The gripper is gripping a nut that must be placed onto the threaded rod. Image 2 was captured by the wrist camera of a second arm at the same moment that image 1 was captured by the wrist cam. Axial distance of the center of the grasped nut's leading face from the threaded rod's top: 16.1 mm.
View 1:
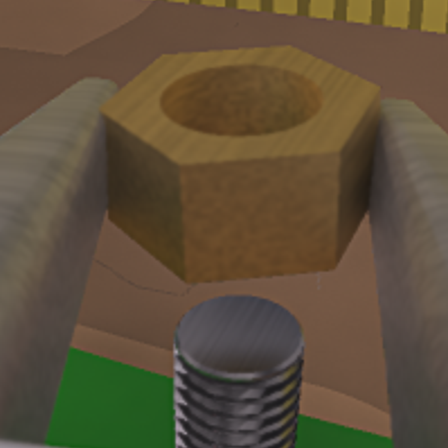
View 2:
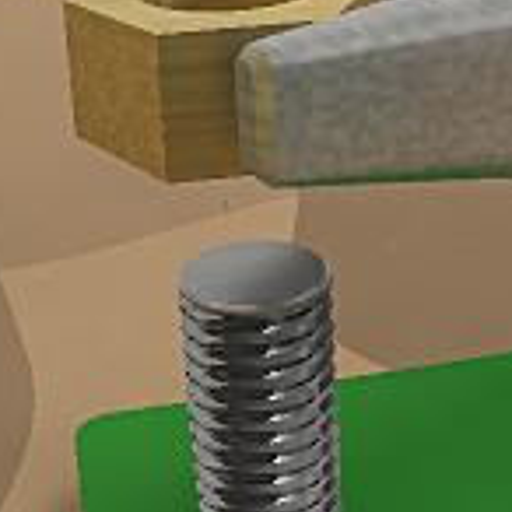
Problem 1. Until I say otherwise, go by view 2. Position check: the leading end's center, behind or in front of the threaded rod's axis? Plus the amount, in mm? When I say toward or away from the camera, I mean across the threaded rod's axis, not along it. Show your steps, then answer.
View 2: leading end at (231, 122), threaded rod at (253, 271)
View 1: leading end at (243, 210), threaded rod at (239, 332)
Let g be the gap along the axis, d the offset away from view 2's camera, and s the offset to the right in view 2
s ≈ -1.1 mm
In view 2 it looks 14.2 mm out along the axis: 0.9 g + 0.44 d = 14.2
In view 1 it looks 0.0 mm across the axis (right is positive): 0.88 d - 0.47 s = 0.0
Solving: g = 16.1 mm, d = -0.6 mm
=> in front, 0.6 mm
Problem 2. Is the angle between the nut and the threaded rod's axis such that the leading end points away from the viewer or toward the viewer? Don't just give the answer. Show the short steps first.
If it were straight, the nut would be seen about 70° from end-on
It's seen about 68° from end-on
Its upper end leans 70 - 68 = 2° toward the viewer, so its leading end points away from the viewer
=> away
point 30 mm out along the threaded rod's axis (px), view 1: (246, 101)
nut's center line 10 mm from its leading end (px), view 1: (242, 129)
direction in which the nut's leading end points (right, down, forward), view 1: [0.05, 0.89, 0.45]
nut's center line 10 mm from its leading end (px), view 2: (226, 21)
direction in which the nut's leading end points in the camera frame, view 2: [0.00, 0.88, 0.47]
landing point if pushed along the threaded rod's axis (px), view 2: (242, 274)
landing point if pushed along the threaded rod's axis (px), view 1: (240, 325)
